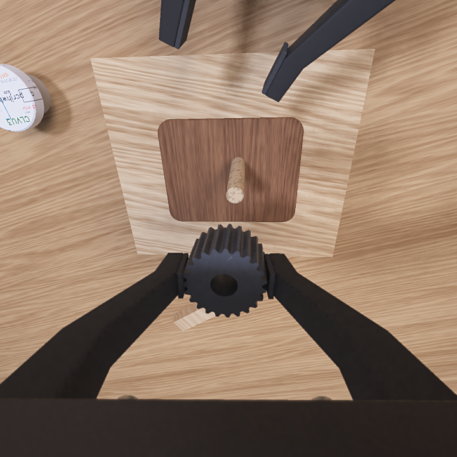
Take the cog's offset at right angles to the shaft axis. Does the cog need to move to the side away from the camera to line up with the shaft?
No

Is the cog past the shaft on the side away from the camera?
Yes

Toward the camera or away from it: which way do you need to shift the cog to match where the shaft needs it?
Toward

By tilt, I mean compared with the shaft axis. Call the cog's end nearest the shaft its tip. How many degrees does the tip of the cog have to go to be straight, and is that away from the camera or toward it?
5°, toward the camera

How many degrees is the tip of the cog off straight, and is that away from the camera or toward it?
5°, away from the camera
